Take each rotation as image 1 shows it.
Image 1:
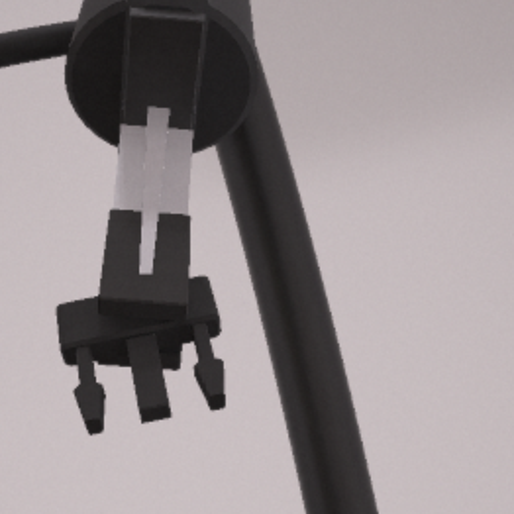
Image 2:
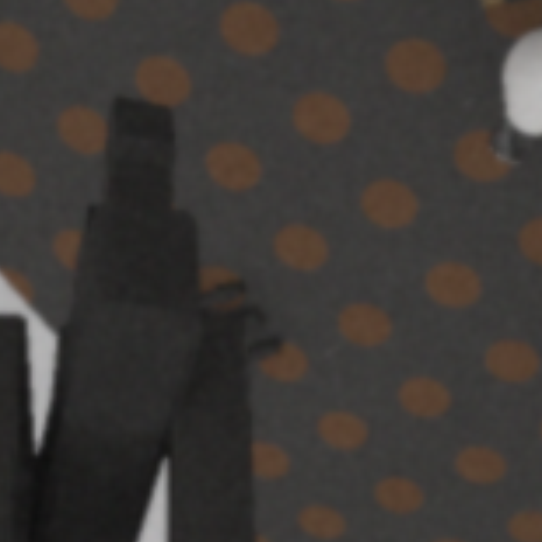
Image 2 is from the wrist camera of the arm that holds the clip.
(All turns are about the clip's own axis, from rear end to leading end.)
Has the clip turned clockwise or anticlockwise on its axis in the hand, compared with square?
Anticlockwise

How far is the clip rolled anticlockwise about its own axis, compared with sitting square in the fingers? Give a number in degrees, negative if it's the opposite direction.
11
